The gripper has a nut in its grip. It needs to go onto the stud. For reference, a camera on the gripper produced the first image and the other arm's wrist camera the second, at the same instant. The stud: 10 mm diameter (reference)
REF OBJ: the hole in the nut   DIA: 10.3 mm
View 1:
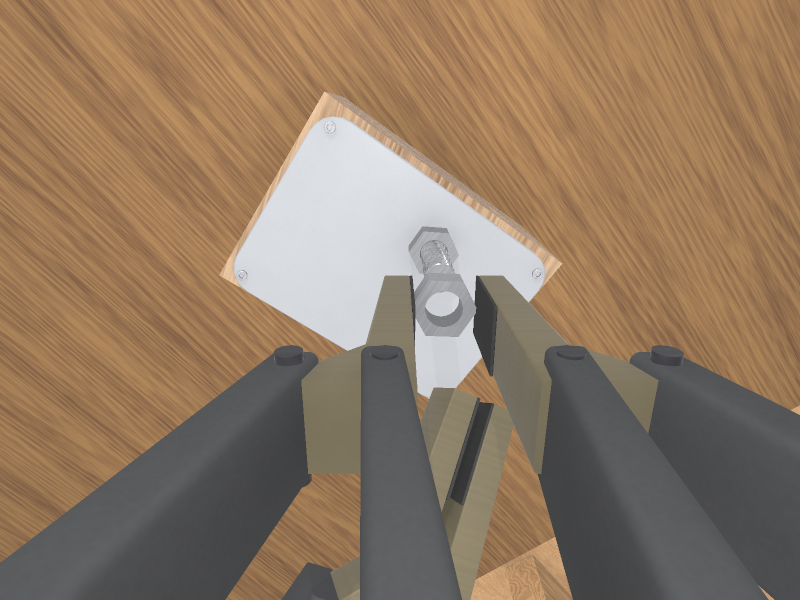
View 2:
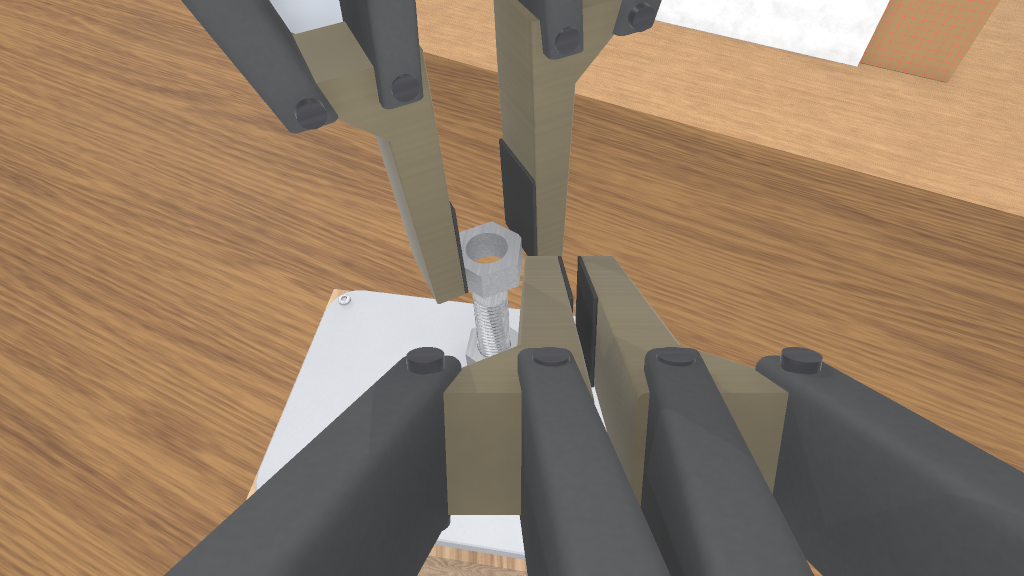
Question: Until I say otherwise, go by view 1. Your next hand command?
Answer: Swing the nut's back end 4° away from the camera, pivoting on its leading end. Move the nut 1.1 mm right and 2.1 mm towards the camera. Then slide it straight on.
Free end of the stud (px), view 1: (440, 278)
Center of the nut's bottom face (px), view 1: (441, 299)
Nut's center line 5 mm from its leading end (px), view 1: (442, 305)
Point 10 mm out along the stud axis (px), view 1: (443, 289)
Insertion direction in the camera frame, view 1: [0.00, -0.37, 0.93]
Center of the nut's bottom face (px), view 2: (489, 271)
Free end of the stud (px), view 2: (489, 291)
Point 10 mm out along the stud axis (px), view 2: (488, 268)
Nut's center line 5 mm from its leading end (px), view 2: (487, 257)
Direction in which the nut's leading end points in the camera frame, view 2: [0.05, 0.64, 0.76]
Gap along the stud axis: 12.0 mm
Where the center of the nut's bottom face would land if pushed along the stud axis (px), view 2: (491, 298)
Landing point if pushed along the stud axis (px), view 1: (438, 285)

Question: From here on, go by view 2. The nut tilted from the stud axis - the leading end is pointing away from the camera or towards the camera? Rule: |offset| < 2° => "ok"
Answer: Towards

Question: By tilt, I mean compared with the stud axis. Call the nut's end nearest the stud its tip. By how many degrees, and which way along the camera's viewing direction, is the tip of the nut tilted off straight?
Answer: 3° toward the camera
